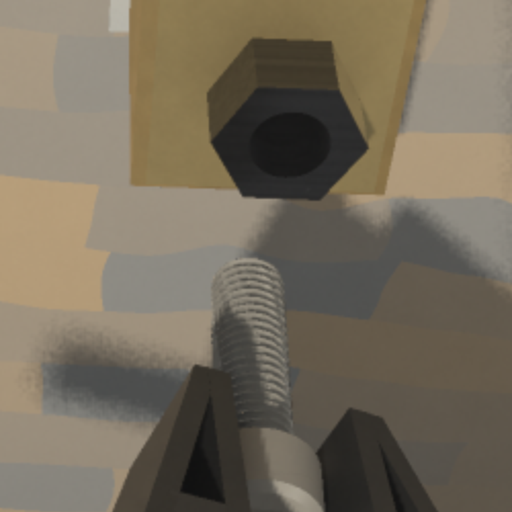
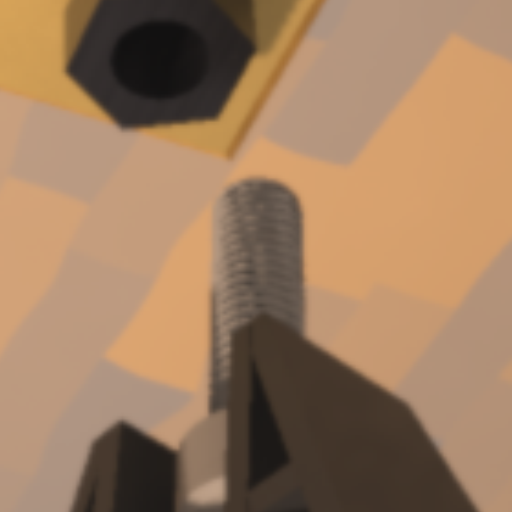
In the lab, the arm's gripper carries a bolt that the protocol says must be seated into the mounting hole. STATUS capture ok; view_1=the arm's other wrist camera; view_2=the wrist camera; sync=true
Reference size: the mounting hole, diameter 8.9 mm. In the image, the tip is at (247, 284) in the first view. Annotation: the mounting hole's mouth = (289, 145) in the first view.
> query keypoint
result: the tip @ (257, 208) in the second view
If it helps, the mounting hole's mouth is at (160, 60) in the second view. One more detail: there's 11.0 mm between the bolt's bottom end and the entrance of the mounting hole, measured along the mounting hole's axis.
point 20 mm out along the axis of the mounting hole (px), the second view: (167, 211)
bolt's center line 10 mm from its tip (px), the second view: (257, 289)
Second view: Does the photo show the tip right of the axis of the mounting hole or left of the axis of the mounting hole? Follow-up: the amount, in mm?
right, 7.5 mm
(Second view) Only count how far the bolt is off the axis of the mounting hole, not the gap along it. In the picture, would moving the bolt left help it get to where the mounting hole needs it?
Yes
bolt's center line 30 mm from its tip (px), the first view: (255, 488)
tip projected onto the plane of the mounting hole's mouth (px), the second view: (249, 128)
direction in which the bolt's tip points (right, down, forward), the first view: [0.04, -0.65, 0.76]
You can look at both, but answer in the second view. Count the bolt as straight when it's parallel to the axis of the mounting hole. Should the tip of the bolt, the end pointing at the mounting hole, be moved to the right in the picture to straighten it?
No
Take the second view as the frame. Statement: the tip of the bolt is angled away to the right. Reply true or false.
true
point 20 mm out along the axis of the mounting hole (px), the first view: (305, 268)
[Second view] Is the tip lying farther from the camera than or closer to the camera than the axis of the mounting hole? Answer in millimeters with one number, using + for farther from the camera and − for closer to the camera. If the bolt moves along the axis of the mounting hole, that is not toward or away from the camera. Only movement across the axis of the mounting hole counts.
8.6
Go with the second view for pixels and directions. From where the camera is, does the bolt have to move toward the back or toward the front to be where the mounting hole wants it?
front
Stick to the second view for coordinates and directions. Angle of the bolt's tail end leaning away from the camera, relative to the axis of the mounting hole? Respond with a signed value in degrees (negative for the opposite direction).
1
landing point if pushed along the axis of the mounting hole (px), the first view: (241, 218)
